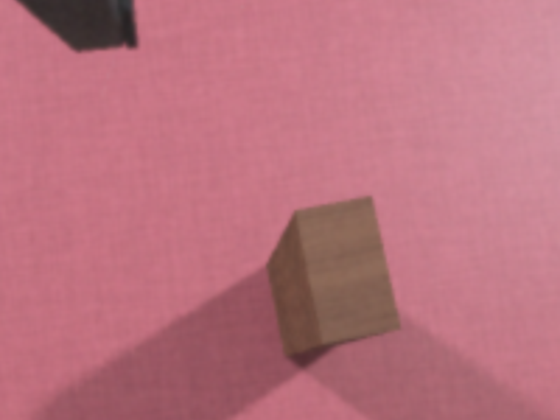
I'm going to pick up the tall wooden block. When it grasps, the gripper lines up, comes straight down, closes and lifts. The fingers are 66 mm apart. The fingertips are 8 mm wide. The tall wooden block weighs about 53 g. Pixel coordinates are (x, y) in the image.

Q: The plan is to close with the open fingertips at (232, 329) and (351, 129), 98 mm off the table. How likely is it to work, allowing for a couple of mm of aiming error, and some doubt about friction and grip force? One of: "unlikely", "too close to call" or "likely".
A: unlikely
